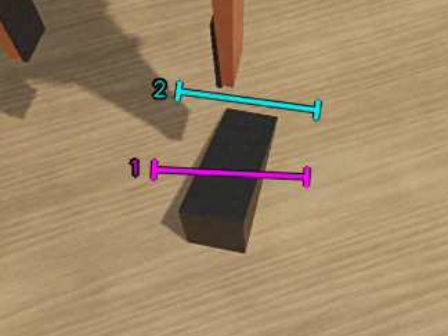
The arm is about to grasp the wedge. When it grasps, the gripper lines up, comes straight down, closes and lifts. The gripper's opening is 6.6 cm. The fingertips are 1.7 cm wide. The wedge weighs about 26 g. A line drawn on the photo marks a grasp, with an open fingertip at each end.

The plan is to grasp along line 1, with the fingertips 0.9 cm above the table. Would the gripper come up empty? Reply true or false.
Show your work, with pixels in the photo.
Open fingertips: (153, 169) and (306, 176)
Way in: clear.
The fingers overlap it by 1.3 cm from their tips.
Width at the pads: 2.6 cm
Once gripped, the pads press on it head-on.
Weight: about 26 g
Center of mass: (229, 184), 0.6 cm horizontally from the middle of where it's gripped
The pads can hold that.
Answer: false
